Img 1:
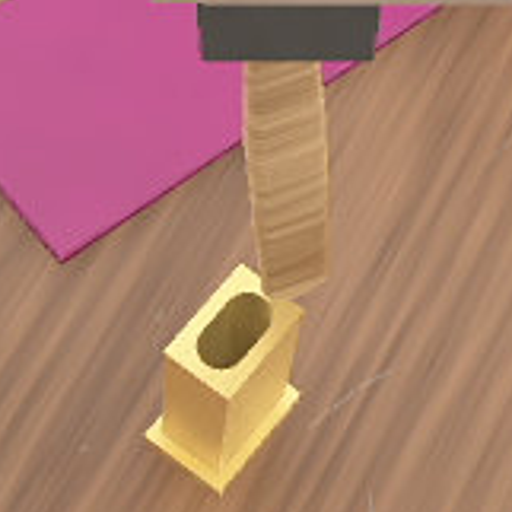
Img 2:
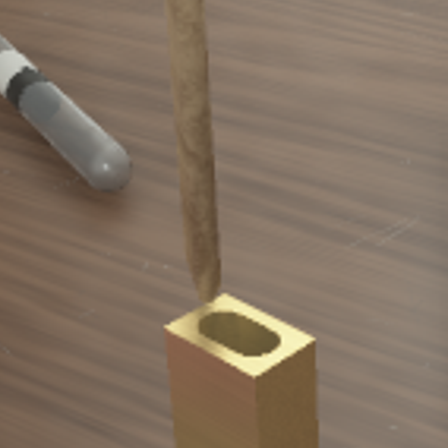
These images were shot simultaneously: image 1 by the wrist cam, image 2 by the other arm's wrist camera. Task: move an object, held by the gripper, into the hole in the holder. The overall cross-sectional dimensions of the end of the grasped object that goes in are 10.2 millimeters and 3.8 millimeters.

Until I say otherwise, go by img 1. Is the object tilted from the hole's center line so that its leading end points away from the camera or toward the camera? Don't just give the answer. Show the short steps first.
Leading end at (295,289)
50 mm back along its center line: (284,124)
If it were straight, that would be at (333,114)
The difference has a component of 17.2 px toward the camera
At about 7.4 px/mm, that's 17.2 / 7.4 = 2.3 mm
Its tail end leans asin(2.3 / 50) = 3° that way, so its leading end points away from the camera
Final answer: Away
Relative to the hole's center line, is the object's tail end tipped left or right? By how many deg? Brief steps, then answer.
Leading end at (295,289)
50 mm back along its center line: (284,124)
If it were straight, that would be at (333,114)
The difference has a component of 46.4 px left
At about 8.56 px/mm, that's 46.4 / 8.56 = 5.4 mm
Its tail end leans asin(5.4 / 50) = 6° that way, so its leading end points right
Final answer: Left, 6°
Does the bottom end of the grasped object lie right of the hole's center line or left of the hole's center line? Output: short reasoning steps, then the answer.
Leading end at (295,289), hole at (234,330)
Gap along the axis ≈ 1.3 mm
Pushed straight in, it lands at (294,293)
Its miss has a component of 52.2 px right
Scale that way ≈ 6.83 px/mm
Offset = 52.2 / 6.83 = 7.6 mm
Final answer: Right
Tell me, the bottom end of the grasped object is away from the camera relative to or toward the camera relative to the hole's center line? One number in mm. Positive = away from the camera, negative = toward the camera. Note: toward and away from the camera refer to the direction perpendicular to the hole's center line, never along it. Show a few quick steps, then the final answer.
Img 1: leading end at (295,289), hole at (234,330)
Img 2: leading end at (204,290), hole at (238,333)
Let g be the gap along the axis, d the offset away from img 1's camera, and s the offset to the right in img 1
s ≈ 7.6 mm
In img 1 it looks 7.1 mm out along the axis: 0.39 g + 0.92 d - 0.04 s = 7.1
In img 2 it looks 6.5 mm out along the axis: 0.83 g + 0.18 d + 0.52 s = 6.5
Solving: g = 1.5 mm, d = 7.4 mm
Final answer: 7.4
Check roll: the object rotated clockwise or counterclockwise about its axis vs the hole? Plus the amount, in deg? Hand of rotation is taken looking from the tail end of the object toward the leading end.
Clockwise, 31°
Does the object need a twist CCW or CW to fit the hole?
It needs a 31° twist CCW.
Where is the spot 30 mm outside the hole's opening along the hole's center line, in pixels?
(247,239)
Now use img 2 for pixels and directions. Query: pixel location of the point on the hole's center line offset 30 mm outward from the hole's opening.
(226,139)
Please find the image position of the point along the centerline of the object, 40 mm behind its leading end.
(187,46)
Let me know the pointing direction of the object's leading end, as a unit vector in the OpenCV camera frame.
[0.02, 0.82, 0.57]
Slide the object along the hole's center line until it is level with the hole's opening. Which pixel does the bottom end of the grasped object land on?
(205,298)
